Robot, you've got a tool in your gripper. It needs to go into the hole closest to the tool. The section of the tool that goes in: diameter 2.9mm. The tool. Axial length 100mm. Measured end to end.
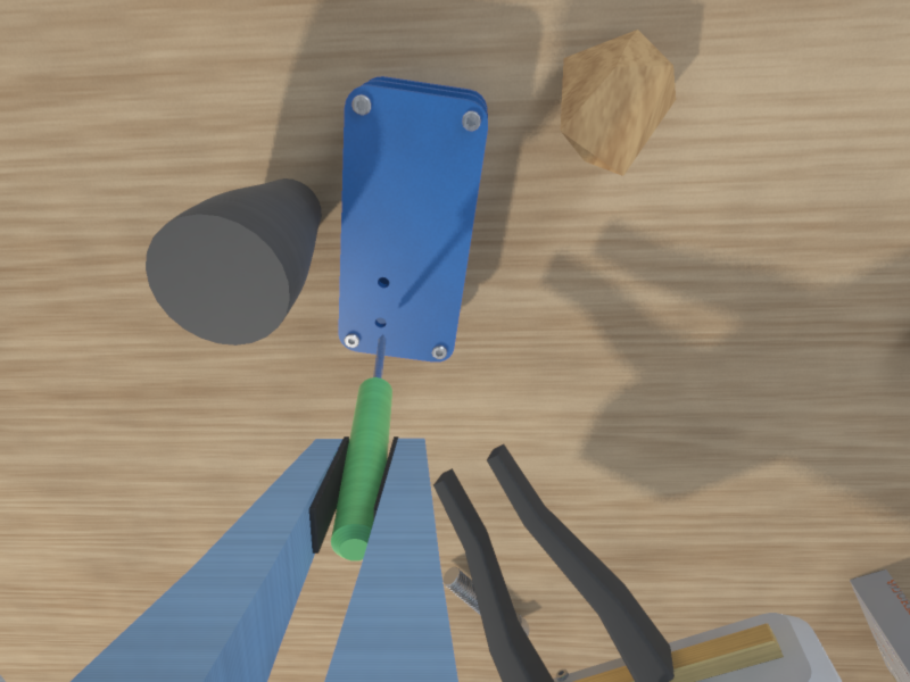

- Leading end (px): (383, 334)
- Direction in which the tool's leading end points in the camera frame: [-0.06, -0.44, 0.89]
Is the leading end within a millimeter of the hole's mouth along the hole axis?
No
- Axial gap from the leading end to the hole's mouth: 8.5 mm
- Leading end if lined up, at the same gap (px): (376, 333)
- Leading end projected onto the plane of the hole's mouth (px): (386, 323)
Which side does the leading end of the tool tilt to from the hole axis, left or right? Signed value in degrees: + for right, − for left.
-4.2
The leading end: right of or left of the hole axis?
Right
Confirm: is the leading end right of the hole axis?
Yes
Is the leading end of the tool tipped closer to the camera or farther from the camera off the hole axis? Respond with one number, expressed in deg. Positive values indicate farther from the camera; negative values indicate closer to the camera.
5.8
